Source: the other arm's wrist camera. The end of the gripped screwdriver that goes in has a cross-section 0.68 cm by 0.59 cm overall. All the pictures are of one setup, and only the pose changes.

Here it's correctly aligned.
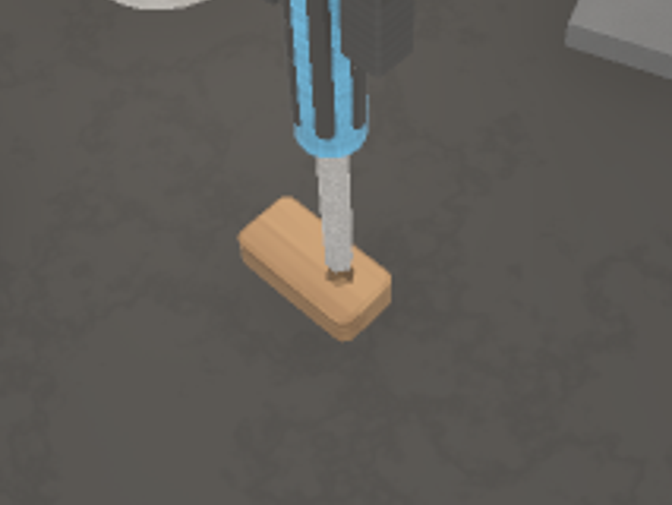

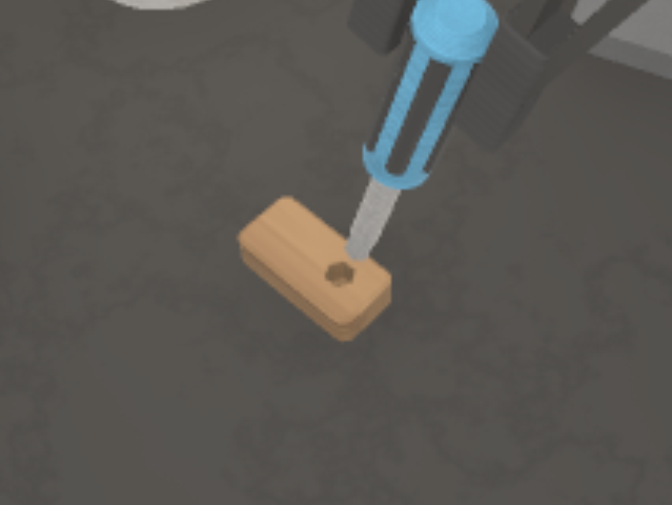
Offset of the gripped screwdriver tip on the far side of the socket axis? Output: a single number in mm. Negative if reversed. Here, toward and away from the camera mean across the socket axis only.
5.0
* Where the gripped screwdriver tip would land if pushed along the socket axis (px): (357, 255)

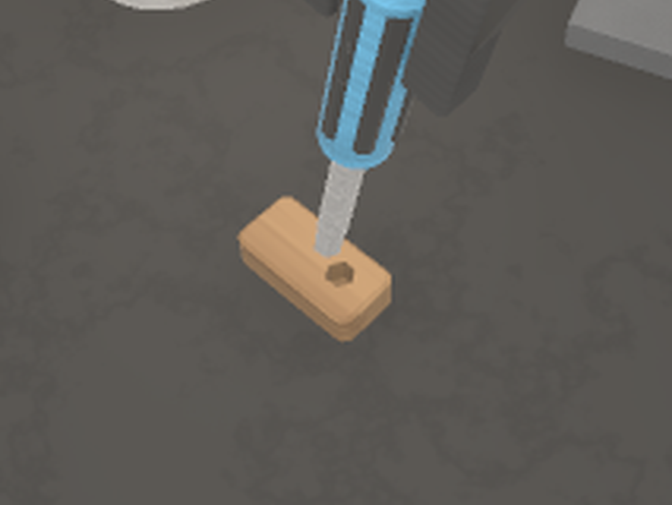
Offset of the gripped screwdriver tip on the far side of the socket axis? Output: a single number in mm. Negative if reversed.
-2.9
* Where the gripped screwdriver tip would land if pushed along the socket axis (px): (330, 284)

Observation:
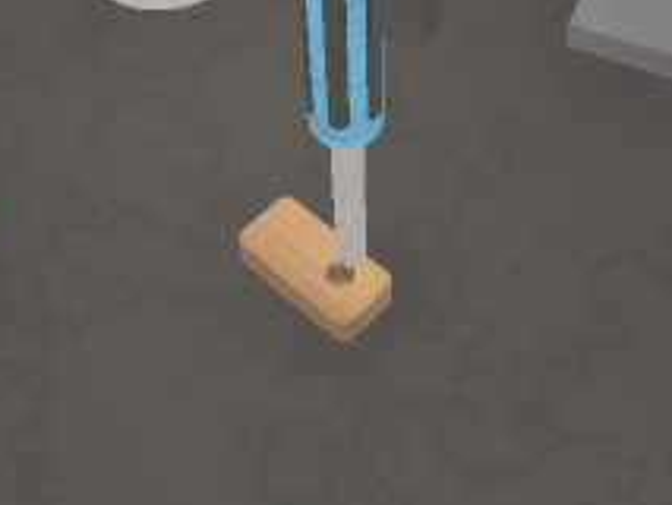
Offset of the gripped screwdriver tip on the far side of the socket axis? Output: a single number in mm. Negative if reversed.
-3.0
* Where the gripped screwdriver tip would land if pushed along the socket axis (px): (353, 283)

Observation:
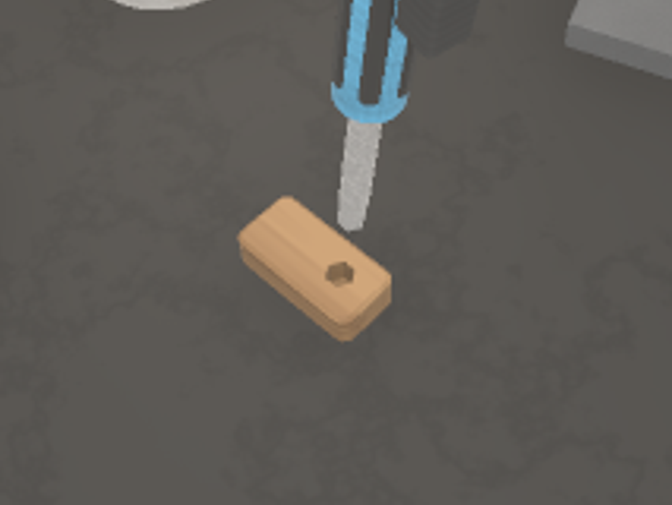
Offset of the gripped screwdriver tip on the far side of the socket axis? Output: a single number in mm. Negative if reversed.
2.8
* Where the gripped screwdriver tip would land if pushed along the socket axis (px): (353, 263)

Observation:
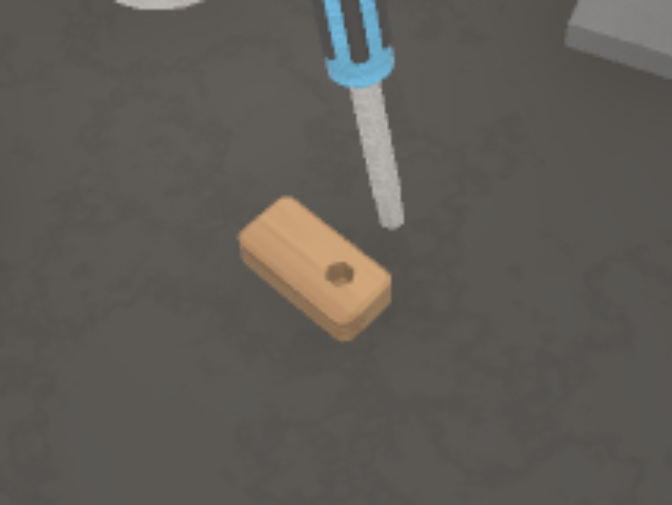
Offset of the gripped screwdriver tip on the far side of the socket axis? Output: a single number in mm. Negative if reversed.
14.8
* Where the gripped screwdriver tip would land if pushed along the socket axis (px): (392, 222)

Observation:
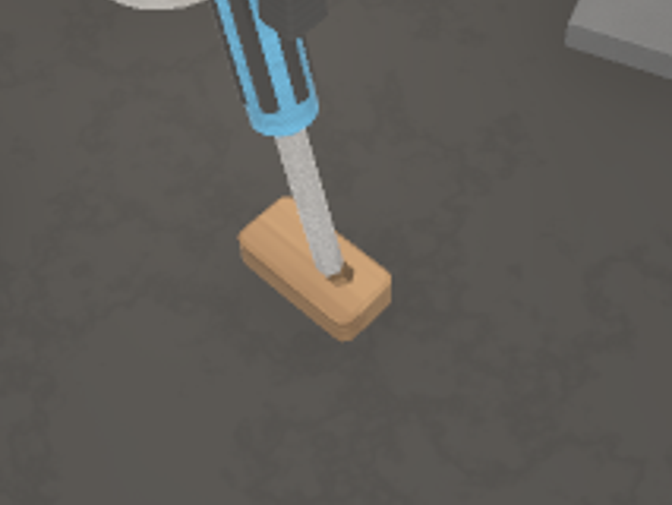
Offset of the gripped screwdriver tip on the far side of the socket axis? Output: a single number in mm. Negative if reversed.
-0.1
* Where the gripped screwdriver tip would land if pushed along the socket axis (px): (331, 274)

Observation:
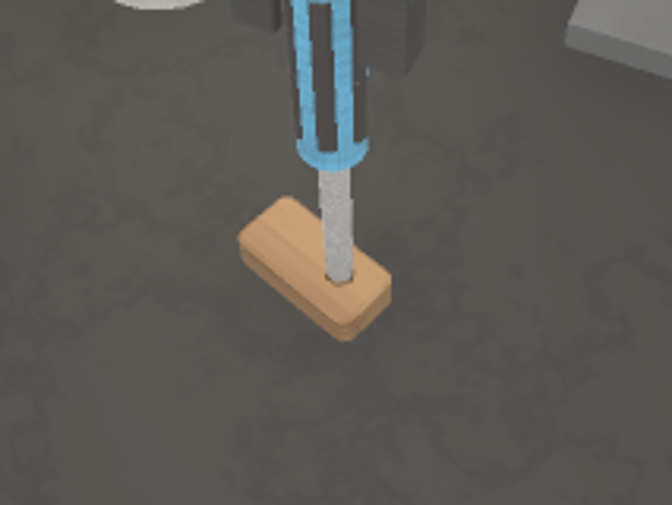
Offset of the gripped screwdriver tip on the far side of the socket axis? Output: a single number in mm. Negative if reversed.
0.0
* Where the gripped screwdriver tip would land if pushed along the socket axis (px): (340, 273)
